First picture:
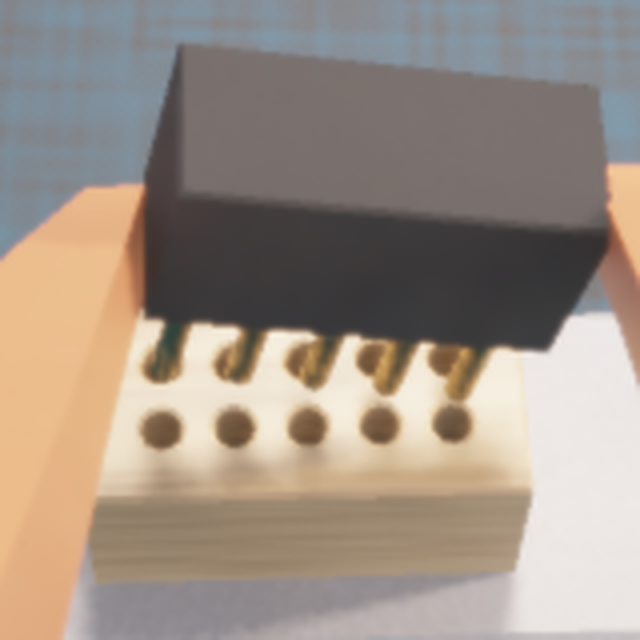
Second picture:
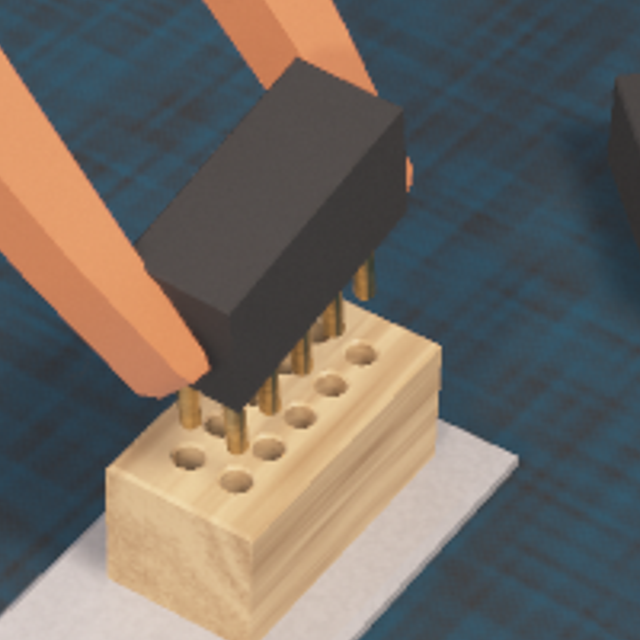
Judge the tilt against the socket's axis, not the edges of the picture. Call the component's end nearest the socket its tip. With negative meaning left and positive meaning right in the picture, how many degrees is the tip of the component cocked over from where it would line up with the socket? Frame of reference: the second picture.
4°
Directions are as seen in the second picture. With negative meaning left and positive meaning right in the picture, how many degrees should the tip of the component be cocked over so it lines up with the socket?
-4°
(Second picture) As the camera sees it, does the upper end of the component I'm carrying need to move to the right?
Yes
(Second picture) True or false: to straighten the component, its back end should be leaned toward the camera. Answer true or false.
false
